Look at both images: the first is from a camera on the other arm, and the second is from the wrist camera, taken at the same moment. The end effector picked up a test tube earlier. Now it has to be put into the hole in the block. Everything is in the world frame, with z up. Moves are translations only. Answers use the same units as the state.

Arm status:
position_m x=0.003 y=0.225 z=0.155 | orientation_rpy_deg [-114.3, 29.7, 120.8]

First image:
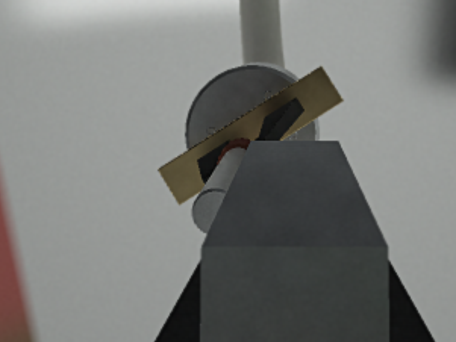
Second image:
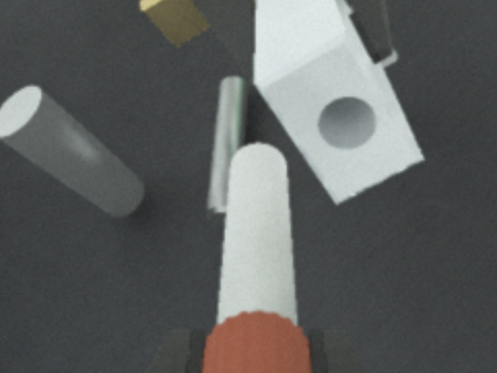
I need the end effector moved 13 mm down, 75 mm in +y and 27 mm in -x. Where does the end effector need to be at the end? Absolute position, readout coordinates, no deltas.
x=-0.024 y=0.300 z=0.142
